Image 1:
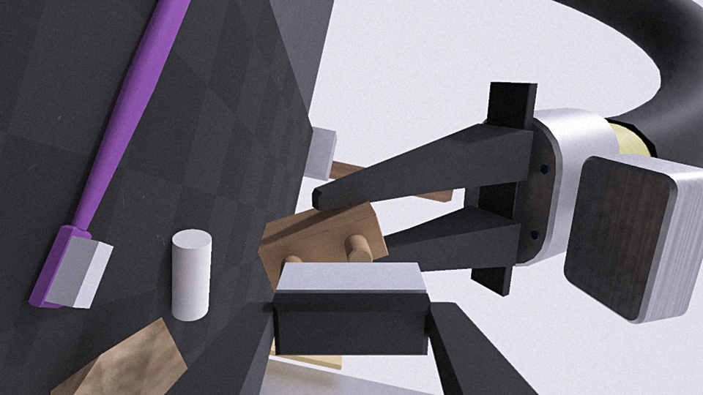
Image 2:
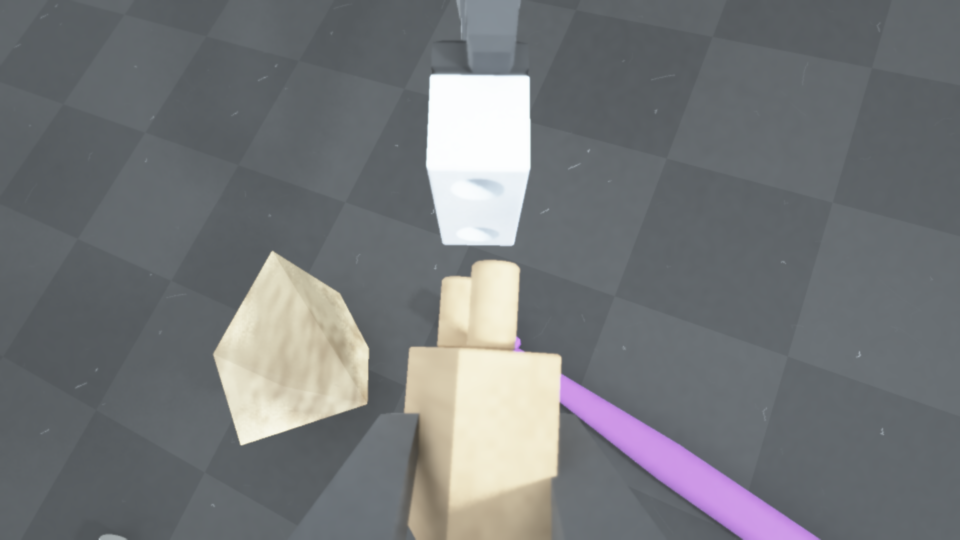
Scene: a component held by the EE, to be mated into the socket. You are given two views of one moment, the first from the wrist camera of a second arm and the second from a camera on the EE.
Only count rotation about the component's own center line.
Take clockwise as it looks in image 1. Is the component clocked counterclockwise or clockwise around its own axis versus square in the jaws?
counterclockwise
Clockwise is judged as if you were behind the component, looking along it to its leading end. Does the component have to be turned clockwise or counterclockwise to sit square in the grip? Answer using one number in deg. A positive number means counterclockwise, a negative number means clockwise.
+17
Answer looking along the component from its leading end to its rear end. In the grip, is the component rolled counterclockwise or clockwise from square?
counterclockwise
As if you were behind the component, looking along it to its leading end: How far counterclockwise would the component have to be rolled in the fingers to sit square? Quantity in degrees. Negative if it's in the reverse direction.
+17
